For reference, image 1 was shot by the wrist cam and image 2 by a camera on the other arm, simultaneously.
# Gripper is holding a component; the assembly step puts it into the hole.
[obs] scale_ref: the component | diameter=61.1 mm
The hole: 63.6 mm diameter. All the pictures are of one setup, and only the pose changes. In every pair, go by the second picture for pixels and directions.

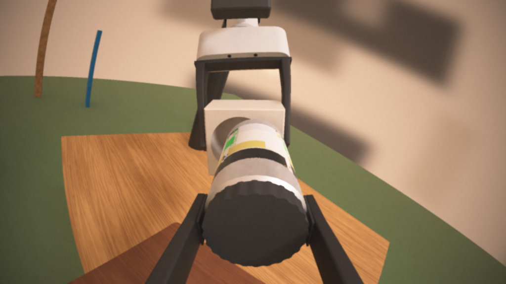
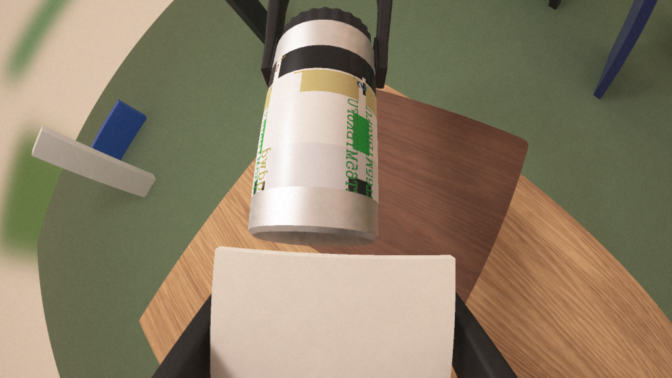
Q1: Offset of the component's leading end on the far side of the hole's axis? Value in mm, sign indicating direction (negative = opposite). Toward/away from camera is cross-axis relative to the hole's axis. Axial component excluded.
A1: -1
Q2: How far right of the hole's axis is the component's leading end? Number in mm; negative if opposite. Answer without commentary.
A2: -17
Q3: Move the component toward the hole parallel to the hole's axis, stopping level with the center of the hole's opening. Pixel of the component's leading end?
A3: (311, 258)
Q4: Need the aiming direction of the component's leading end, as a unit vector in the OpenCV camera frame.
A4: [-0.04, 0.96, -0.29]

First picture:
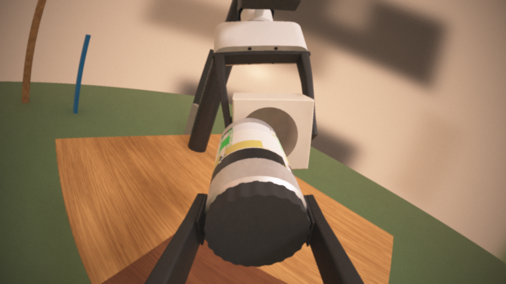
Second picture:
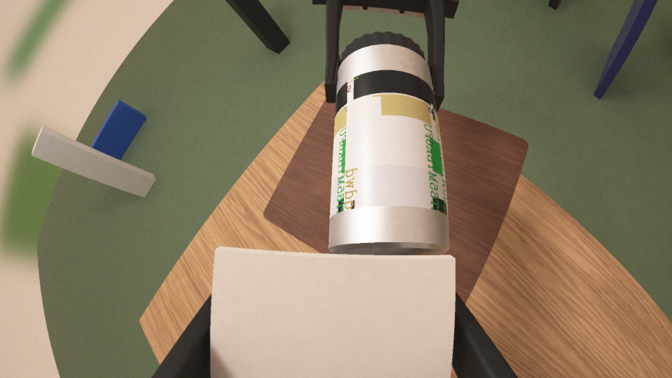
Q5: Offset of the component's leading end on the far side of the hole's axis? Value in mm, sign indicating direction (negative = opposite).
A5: 10
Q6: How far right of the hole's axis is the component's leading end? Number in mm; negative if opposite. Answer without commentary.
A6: 20
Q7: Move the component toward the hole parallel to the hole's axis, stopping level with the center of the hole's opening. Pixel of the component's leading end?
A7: (388, 261)
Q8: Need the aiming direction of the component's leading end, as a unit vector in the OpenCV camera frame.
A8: [-0.04, 0.94, -0.33]

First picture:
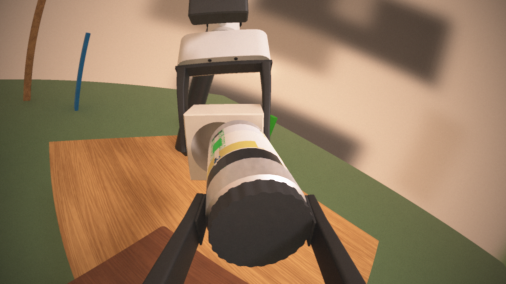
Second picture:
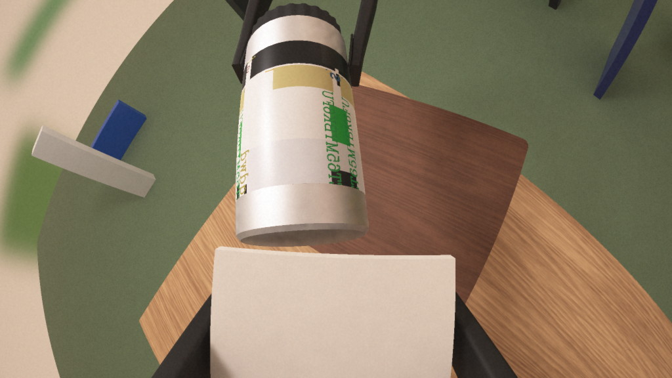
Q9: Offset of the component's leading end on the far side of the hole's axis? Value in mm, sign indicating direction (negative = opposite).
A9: -4
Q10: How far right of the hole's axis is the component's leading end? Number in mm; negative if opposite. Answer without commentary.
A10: -21
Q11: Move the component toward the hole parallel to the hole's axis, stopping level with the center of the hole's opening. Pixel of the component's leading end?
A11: (302, 257)
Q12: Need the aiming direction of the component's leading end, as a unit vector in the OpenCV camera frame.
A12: [0.08, 0.95, -0.29]

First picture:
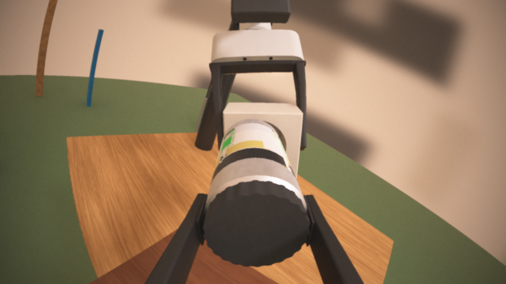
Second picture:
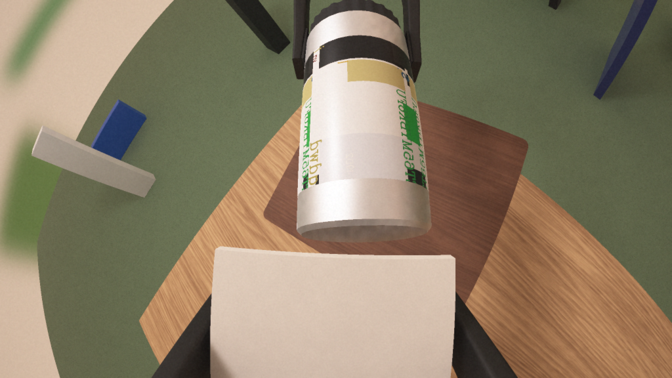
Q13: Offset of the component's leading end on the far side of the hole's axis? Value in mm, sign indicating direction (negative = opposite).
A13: -6
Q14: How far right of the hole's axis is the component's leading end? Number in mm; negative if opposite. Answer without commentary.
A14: 7
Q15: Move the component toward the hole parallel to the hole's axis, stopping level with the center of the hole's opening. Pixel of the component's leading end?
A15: (363, 259)
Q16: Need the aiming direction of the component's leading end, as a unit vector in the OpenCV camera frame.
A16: [0.00, 0.96, -0.29]
